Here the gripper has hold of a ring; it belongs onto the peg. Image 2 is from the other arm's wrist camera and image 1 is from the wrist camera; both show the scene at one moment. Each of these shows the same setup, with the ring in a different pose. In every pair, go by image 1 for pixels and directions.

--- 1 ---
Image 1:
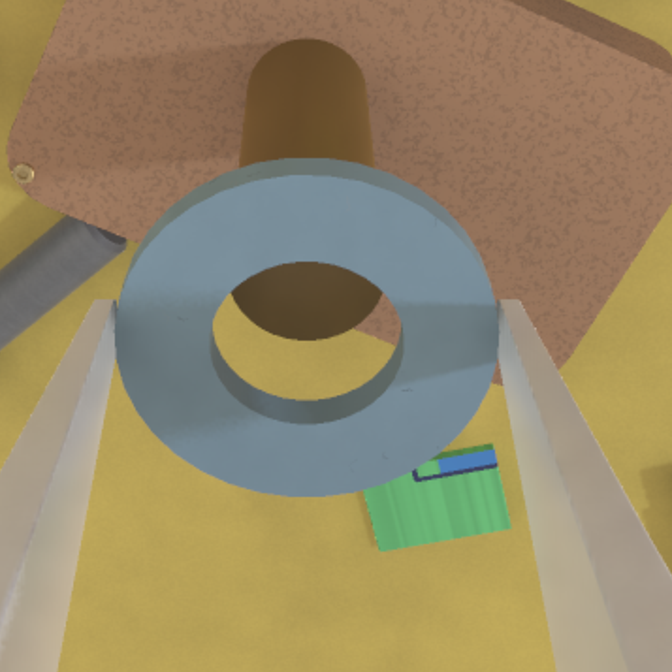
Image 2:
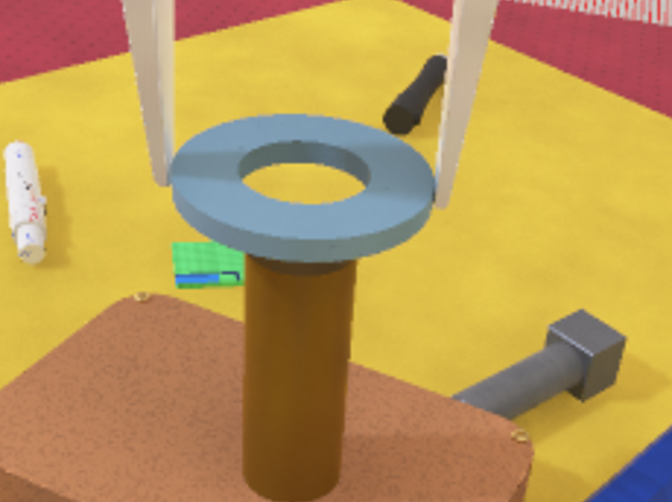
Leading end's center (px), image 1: (306, 322)
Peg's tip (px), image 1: (306, 274)
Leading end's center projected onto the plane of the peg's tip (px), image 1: (306, 274)
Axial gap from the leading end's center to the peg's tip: 11.4 mm

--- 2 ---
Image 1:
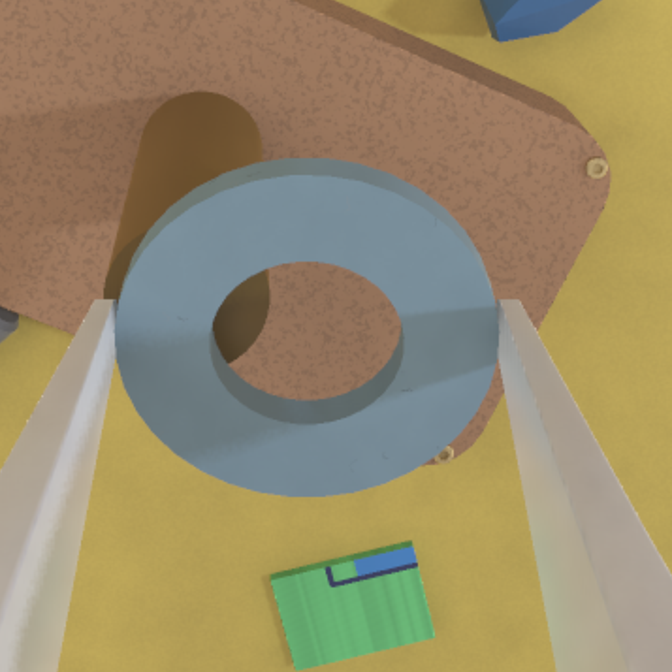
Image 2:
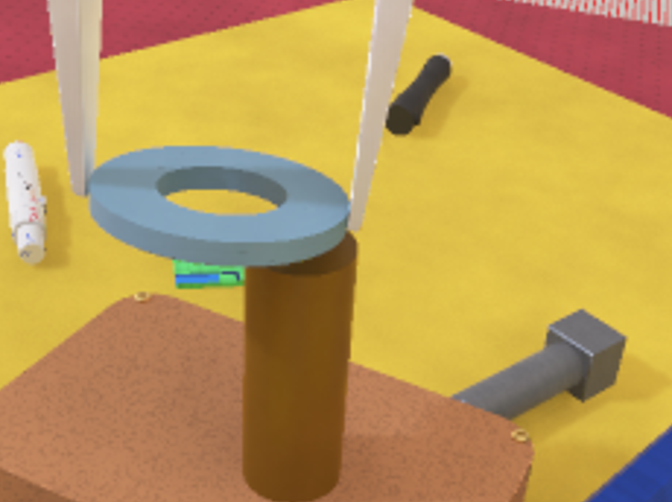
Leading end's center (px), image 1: (306, 322)
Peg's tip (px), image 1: (186, 299)
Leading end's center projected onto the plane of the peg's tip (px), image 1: (304, 305)
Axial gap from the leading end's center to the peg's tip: 4.9 mm

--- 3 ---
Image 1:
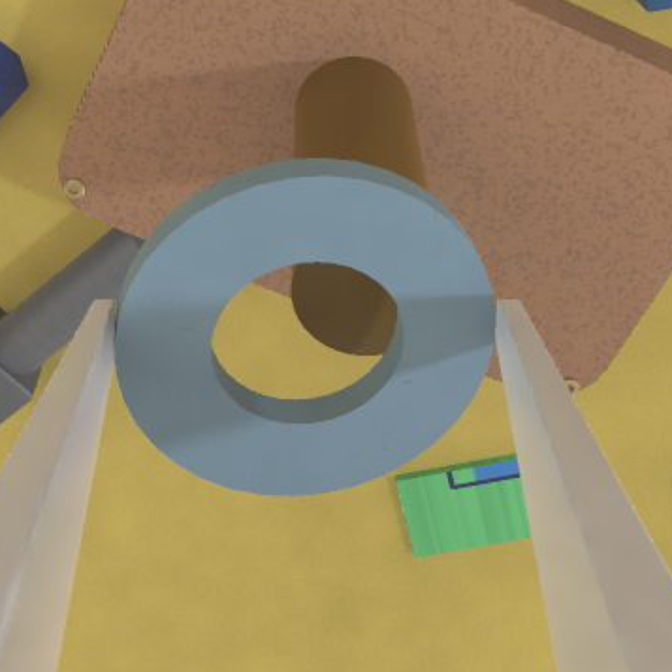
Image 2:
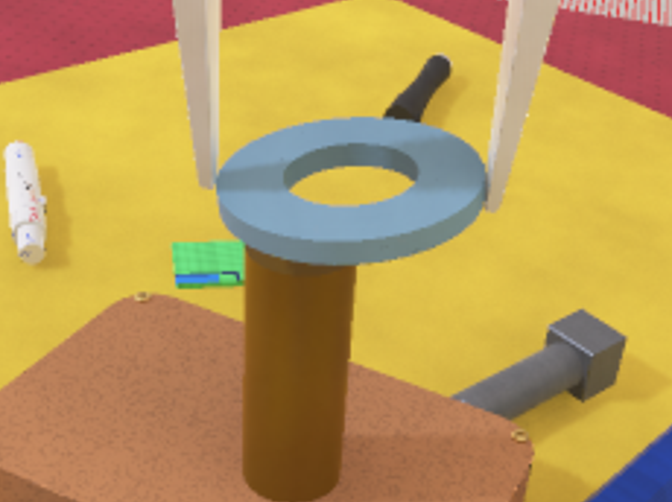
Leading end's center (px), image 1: (304, 322)
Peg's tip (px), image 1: (368, 291)
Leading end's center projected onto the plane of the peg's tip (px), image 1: (304, 262)
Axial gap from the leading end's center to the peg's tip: 14.3 mm

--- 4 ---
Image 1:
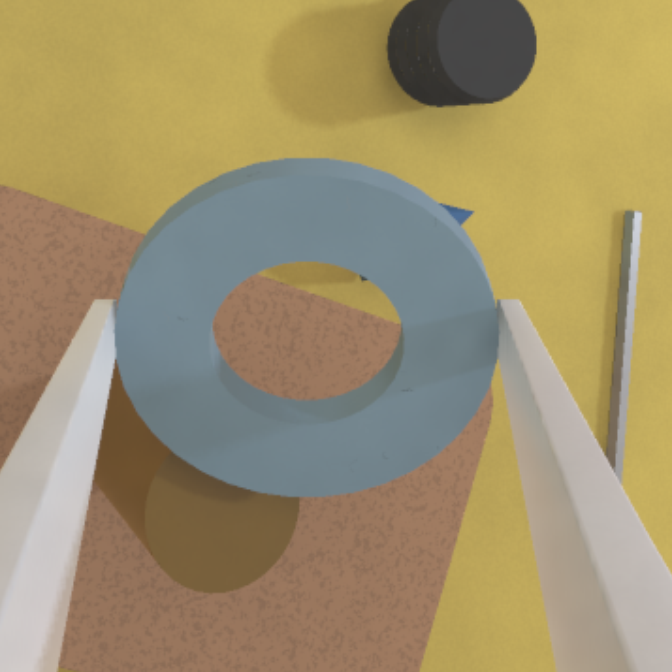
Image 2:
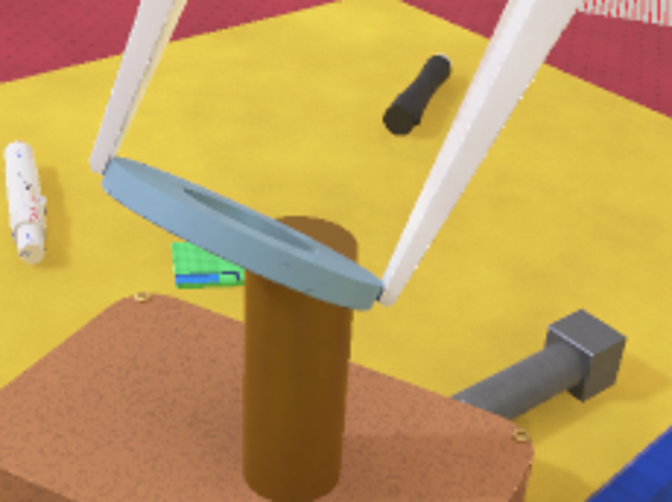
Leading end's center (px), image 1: (306, 322)
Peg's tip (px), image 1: (224, 508)
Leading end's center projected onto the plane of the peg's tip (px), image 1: (270, 308)
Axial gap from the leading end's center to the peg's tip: 14.6 mm

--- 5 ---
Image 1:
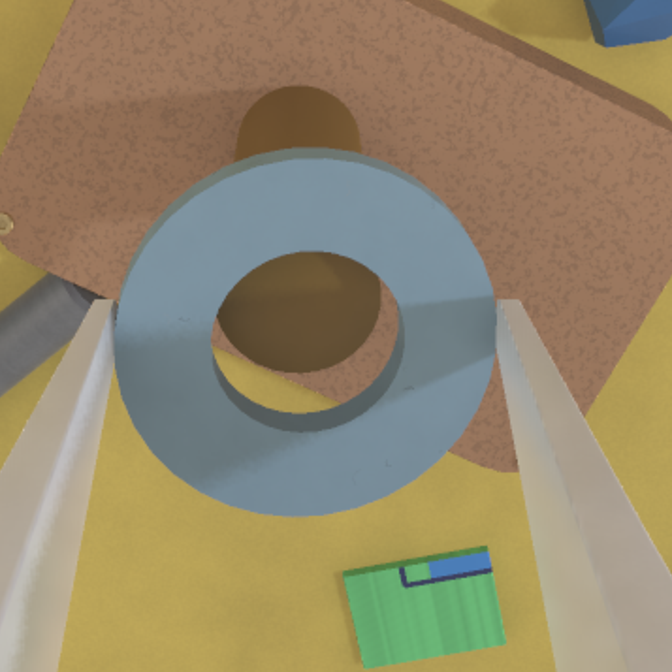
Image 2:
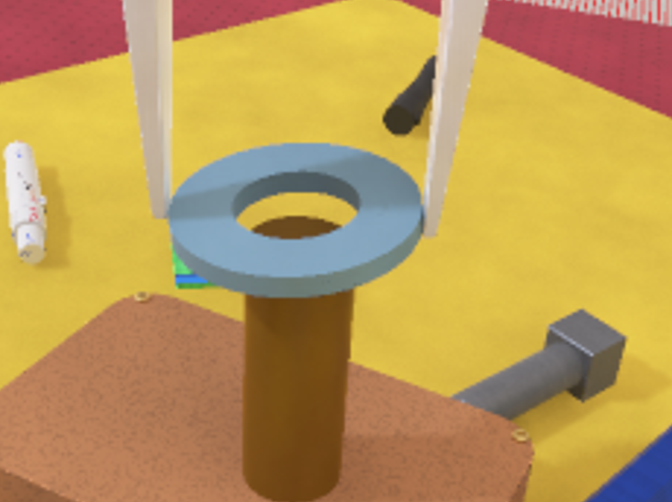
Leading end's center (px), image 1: (304, 326)
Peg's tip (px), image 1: (297, 297)
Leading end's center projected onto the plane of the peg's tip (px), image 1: (304, 315)
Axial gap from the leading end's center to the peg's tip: 2.9 mm
